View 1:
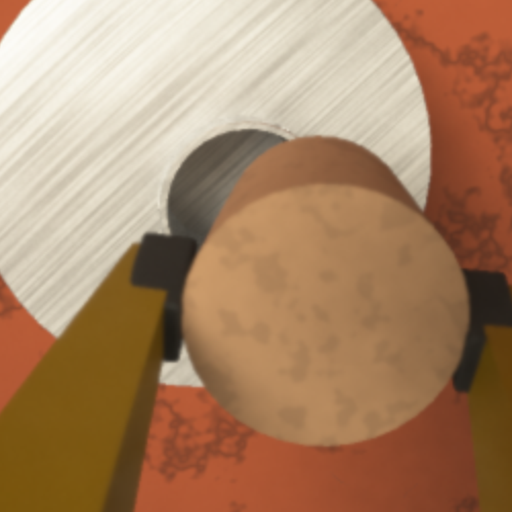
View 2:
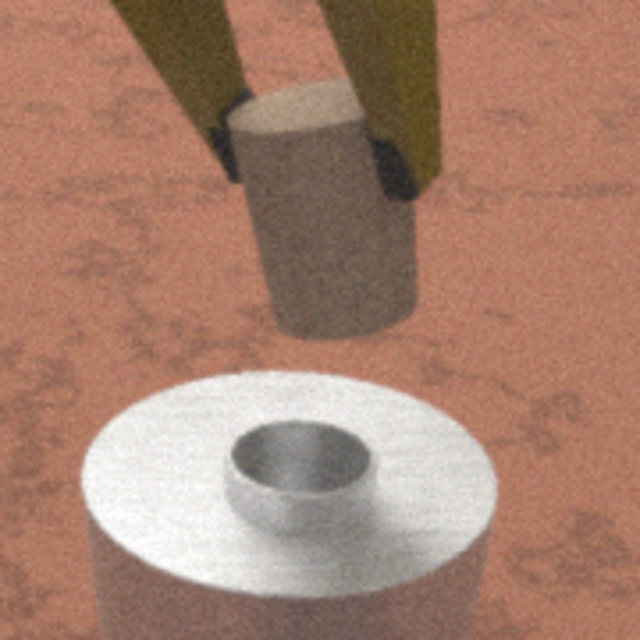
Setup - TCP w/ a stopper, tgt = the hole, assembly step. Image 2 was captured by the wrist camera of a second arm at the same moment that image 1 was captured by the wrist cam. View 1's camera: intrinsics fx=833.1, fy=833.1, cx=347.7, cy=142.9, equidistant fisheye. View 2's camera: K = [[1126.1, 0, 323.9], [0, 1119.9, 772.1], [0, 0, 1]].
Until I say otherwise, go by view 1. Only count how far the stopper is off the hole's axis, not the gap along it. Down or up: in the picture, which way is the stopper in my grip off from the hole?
up

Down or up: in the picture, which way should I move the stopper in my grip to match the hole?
down

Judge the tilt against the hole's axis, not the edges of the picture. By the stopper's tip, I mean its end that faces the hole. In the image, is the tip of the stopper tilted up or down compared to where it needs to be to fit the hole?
up

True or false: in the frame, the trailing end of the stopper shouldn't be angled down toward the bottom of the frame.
True

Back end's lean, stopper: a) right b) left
b

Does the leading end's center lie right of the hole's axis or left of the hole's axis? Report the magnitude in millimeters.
Right, 7.0 mm

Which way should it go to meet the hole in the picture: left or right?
Left
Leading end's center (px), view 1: (318, 226)
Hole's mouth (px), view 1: (247, 209)
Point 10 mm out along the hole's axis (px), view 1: (254, 220)
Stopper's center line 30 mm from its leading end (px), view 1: (323, 297)
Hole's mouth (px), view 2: (301, 455)
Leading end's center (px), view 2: (346, 311)
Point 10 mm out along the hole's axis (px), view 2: (302, 414)
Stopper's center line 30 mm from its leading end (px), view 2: (324, 152)
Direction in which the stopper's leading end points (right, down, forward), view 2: [0.15, 0.72, 0.68]
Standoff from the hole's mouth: 33.9 mm
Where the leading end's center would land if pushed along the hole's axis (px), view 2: (337, 457)
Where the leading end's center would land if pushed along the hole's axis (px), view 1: (281, 186)

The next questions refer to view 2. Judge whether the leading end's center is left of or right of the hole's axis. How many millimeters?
Right, 8.2 mm

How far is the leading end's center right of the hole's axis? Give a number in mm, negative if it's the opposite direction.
8.2

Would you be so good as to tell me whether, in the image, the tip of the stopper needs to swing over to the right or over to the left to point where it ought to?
It needs to swing 11° over to the left.

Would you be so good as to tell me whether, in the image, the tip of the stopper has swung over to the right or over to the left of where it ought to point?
It has swung 11° over to the right.

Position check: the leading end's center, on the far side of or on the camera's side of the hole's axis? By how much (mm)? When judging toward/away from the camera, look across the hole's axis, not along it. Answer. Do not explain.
Camera's side, 0.1 mm
